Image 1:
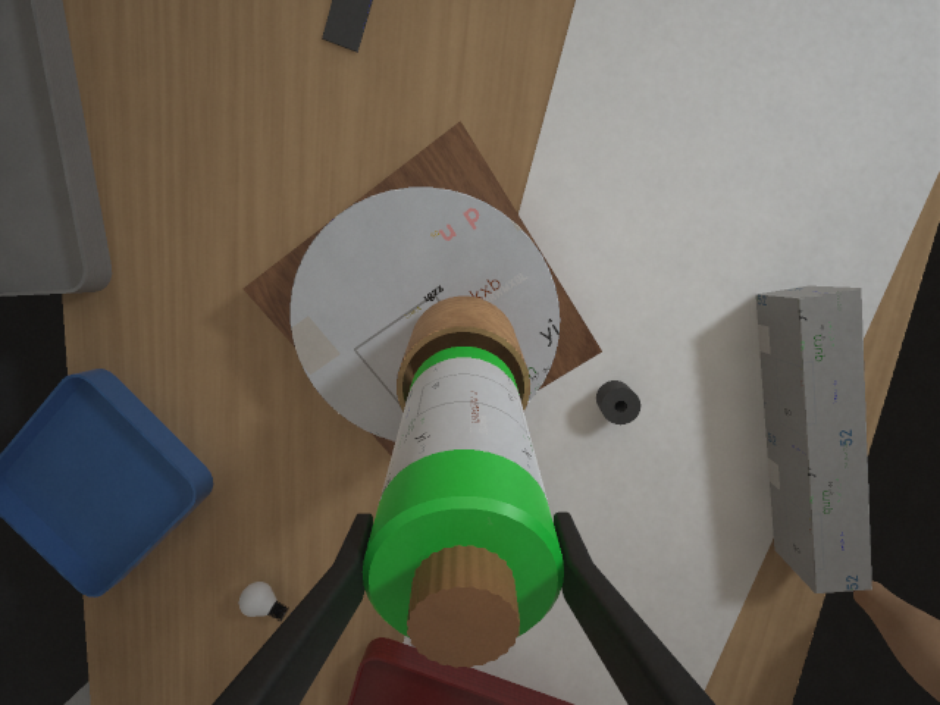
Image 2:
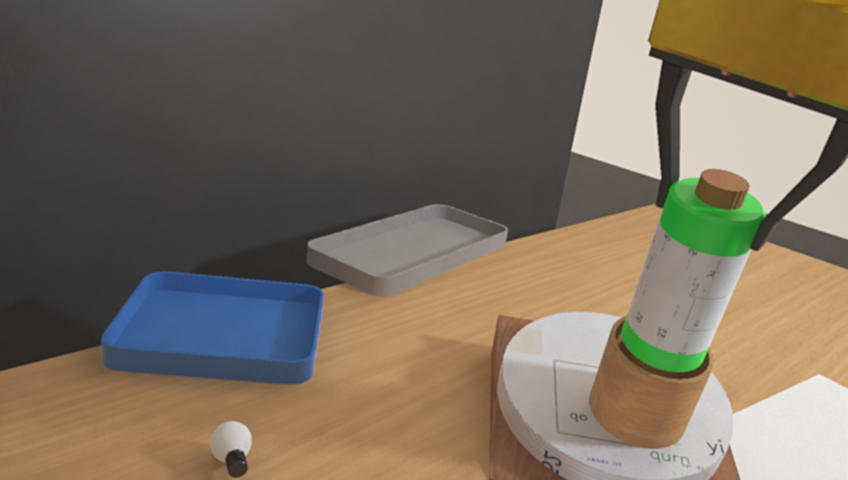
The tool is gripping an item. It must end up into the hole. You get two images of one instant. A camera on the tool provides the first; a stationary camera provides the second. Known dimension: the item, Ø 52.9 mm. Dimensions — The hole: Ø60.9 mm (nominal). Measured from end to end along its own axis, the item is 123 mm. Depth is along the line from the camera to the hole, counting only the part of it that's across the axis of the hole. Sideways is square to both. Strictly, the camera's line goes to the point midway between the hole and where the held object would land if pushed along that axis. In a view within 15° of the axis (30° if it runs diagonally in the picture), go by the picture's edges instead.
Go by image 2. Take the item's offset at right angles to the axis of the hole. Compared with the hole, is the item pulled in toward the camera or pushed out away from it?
Pulled in
